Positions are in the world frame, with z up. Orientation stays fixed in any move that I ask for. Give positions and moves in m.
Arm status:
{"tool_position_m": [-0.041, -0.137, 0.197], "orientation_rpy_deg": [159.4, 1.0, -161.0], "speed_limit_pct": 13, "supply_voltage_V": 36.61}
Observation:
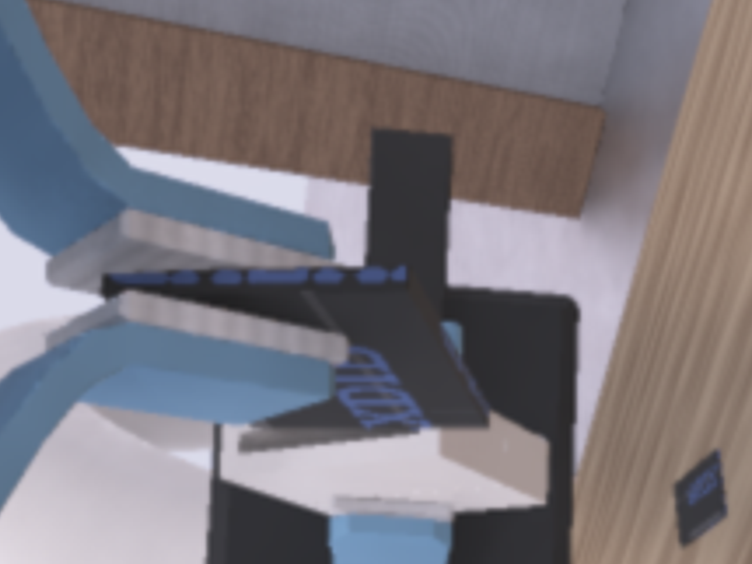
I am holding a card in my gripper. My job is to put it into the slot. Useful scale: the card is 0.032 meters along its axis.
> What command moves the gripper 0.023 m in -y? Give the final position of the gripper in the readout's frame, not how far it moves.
[-0.041, -0.160, 0.197]
